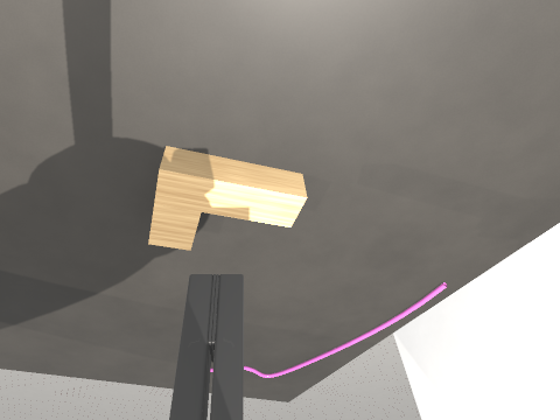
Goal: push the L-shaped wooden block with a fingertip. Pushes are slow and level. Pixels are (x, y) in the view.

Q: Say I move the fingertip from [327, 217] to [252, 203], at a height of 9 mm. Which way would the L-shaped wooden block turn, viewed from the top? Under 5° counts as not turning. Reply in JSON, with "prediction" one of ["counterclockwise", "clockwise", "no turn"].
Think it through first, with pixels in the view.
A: In the view, it goes mostly left.
The center of mass is at [212, 197].
The push's line passes through the center of mass.
Pushing left, through the center of mass, slides it with almost no turn.
Answer: {"prediction": "no turn"}
